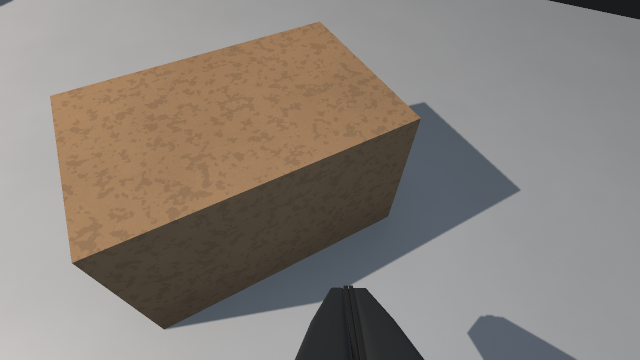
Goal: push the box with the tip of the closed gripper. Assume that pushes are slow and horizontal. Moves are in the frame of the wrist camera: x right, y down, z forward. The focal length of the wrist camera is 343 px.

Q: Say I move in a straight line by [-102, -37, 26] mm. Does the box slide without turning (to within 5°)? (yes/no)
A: no
